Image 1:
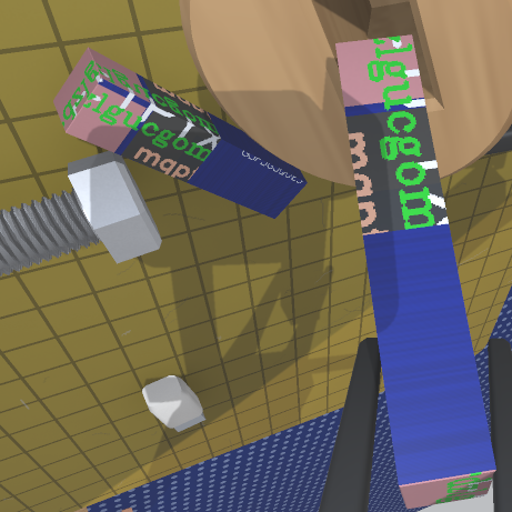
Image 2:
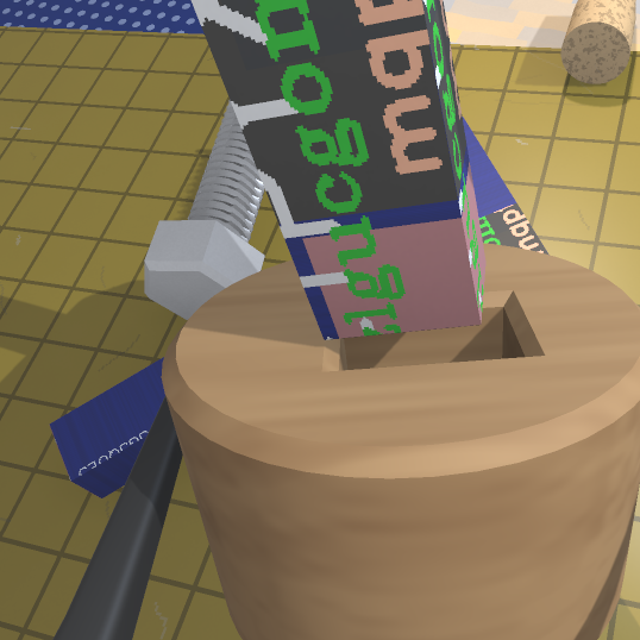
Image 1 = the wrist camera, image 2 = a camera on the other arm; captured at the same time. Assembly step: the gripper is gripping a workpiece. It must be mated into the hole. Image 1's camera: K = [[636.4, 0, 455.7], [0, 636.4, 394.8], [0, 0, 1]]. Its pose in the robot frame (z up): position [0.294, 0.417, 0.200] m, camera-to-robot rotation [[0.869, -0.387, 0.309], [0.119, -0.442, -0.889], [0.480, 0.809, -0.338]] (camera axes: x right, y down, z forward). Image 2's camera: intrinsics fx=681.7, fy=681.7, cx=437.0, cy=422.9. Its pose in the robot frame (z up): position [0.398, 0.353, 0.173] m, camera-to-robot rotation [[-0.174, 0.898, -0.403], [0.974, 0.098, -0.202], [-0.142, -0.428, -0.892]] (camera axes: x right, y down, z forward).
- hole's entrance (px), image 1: (376, 57)
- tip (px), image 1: (379, 82)
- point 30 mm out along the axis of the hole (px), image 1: (360, 165)
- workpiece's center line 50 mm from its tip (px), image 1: (415, 299)
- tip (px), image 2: (407, 300)
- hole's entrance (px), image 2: (427, 326)
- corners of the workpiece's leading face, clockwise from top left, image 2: (344, 279), (486, 263), (481, 325), (324, 341)
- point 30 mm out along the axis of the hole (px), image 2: (417, 95)
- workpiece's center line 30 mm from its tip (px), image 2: (346, 73)
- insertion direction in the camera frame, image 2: [0.03, 0.83, 0.55]
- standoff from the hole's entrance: 4 mm
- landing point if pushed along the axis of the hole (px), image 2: (409, 328)
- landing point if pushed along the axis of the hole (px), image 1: (381, 69)
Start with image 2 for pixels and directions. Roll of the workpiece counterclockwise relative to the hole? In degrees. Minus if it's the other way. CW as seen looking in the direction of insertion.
-12
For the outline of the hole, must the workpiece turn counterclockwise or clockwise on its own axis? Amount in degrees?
counterclockwise, 12°
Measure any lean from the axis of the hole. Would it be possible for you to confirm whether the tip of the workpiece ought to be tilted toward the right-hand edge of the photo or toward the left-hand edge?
It ought to be tilted toward the left-hand edge.
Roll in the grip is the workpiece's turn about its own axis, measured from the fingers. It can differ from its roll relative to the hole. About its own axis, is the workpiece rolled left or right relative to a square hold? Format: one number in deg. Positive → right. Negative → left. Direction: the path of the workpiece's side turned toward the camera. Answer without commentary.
-1
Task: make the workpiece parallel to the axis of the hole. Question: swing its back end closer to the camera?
no
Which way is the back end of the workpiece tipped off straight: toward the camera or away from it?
The back end is tipped toward the camera.
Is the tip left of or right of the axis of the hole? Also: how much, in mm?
left, 3 mm
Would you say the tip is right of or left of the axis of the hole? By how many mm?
left, 3 mm
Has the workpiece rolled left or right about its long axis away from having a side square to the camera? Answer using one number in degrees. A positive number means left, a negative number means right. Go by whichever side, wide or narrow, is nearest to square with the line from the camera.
16
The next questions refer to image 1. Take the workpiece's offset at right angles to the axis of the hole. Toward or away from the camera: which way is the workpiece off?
Away from the camera
